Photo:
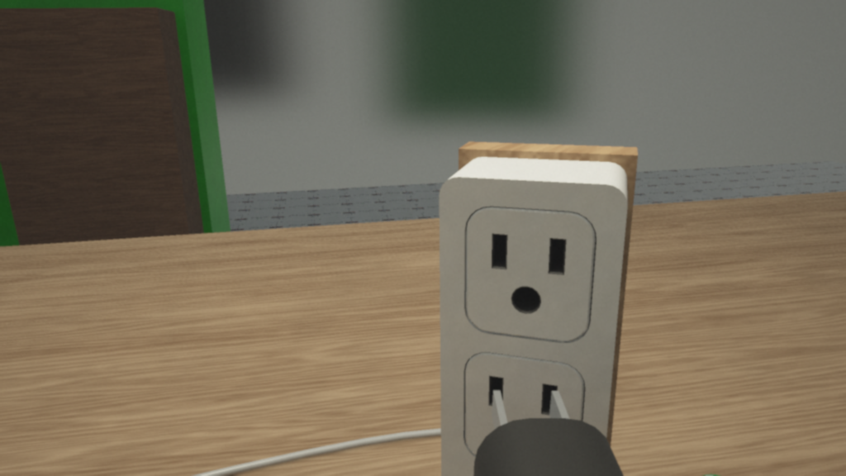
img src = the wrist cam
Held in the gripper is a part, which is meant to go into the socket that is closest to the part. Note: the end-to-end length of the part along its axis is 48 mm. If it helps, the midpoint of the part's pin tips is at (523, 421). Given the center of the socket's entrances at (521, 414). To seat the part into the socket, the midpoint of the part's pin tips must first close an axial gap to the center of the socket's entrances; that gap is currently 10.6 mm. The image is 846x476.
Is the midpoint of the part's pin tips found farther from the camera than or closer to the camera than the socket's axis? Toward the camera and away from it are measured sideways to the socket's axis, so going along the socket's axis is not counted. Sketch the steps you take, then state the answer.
Tip at (523, 421), socket at (521, 414)
Gap along the axis ≈ 10.6 mm
Pushed straight in, it lands at (530, 396)
Its miss has a component of 20.0 px closer to the camera
Scale that way ≈ 3.56 px/mm
Offset = 20.0 / 3.56 = 5.6 mm
So: Closer
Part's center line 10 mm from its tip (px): (531, 451)
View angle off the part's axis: 37°
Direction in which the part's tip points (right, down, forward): [-0.01, -0.33, 0.94]
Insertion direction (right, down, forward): [0.30, -0.30, 0.91]
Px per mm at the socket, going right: 4.3
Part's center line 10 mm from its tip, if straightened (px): (515, 449)
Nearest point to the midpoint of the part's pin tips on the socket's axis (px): (514, 440)
